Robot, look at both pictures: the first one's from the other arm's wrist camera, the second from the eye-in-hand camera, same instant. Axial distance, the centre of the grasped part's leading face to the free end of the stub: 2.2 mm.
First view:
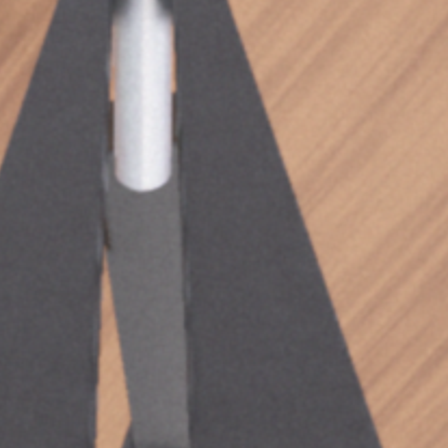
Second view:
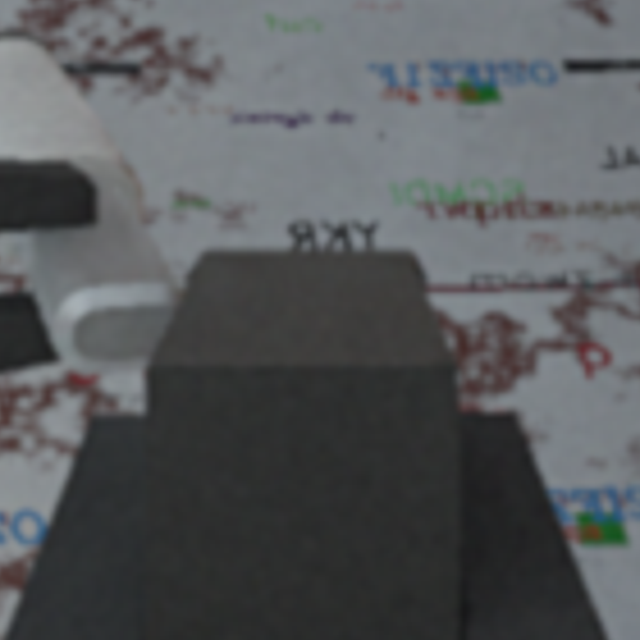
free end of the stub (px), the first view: [142, 168]
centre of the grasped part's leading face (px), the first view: [140, 120]
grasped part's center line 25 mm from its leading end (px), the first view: [163, 286]
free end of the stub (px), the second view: [128, 332]
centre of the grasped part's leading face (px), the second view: [307, 330]
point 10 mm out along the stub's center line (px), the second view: [146, 366]
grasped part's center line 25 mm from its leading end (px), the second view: [306, 376]
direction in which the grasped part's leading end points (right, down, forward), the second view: [0.00, -0.07, 1.00]
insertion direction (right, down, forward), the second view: [-0.19, -0.19, 0.96]
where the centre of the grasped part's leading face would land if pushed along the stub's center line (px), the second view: [301, 323]
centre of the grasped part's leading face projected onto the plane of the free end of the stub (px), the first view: [140, 106]
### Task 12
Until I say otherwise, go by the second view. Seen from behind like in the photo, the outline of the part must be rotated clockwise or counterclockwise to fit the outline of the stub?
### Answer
counterclockwise
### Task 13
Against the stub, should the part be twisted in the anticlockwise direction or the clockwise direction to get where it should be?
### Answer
anticlockwise
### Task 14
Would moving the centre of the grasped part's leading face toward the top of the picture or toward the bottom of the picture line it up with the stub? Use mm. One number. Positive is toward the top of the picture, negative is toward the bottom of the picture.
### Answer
-0.1
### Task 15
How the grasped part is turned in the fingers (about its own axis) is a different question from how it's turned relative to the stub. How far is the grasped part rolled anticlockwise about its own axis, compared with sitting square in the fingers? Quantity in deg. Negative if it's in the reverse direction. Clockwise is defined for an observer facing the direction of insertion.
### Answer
0
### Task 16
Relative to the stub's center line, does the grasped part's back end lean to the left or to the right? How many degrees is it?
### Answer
11 deg left
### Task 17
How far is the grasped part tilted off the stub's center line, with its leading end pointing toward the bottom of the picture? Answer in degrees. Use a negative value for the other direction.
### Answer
+7
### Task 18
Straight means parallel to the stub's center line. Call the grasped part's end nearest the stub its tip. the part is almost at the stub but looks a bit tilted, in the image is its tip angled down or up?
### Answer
its tip is angled down.
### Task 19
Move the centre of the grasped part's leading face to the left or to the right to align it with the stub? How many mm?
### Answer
12.8 mm left
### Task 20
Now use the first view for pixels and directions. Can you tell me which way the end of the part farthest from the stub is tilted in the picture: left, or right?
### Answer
Right
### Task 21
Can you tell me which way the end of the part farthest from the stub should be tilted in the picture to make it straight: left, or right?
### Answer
Left
